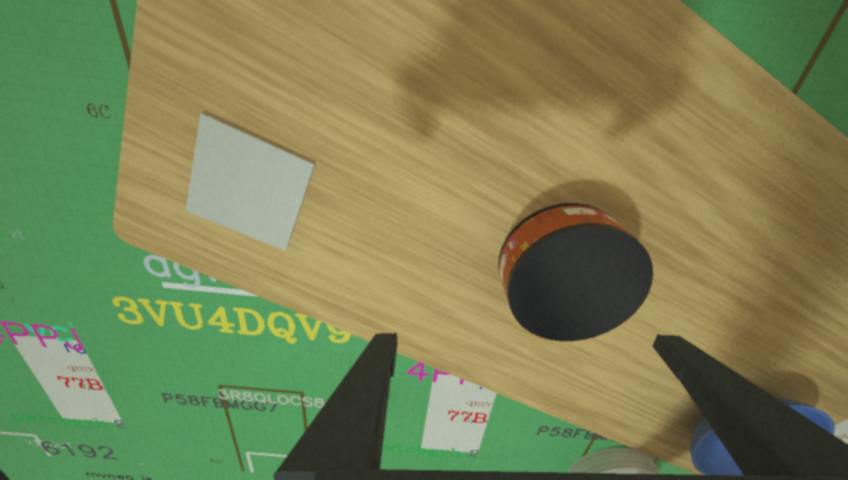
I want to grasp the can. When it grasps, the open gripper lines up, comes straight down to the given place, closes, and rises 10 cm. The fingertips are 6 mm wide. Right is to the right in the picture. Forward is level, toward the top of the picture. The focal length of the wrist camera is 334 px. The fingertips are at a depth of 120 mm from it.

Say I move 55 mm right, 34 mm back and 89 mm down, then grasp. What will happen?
It's held firmly, and lifts cleanly.
